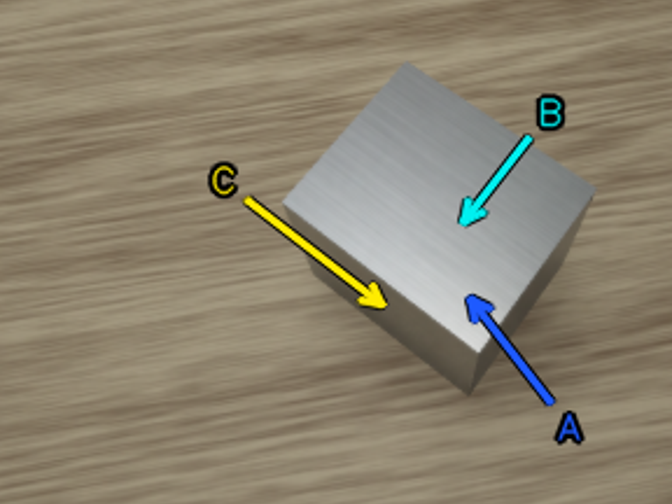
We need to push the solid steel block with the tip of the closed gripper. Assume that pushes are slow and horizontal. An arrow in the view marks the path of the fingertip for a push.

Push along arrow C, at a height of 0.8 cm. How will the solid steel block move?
It slides, and turns counterclockwise by about 35° (seen from above).
